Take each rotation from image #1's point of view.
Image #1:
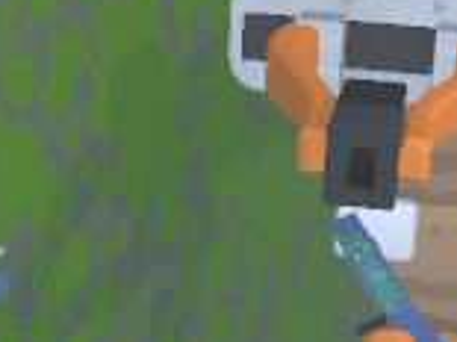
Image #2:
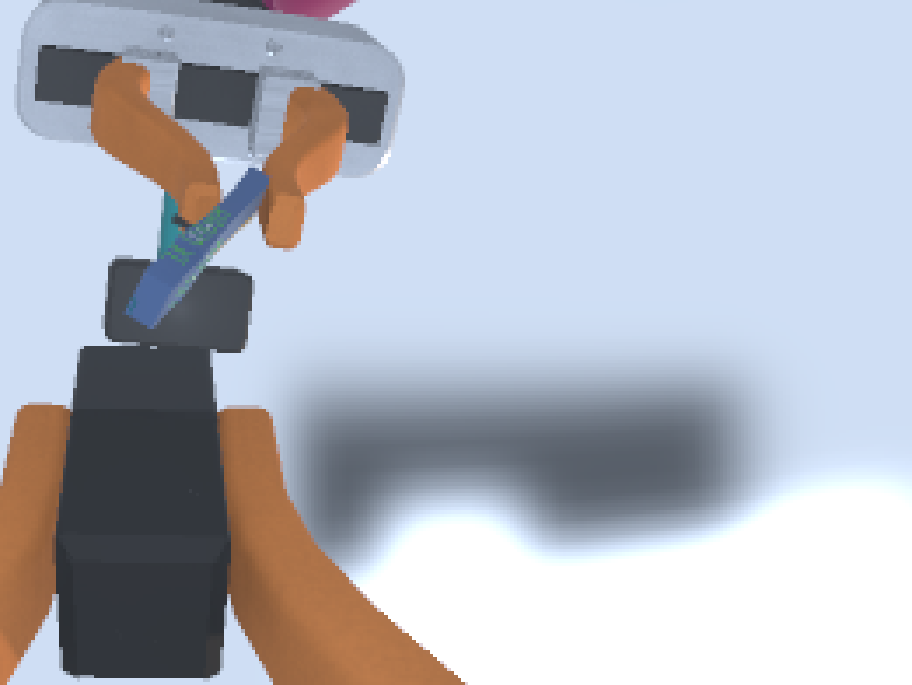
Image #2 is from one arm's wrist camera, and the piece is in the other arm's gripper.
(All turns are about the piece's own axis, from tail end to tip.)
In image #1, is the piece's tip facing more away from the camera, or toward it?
away
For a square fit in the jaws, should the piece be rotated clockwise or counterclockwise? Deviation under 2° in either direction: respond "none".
clockwise
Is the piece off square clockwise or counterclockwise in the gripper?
counterclockwise
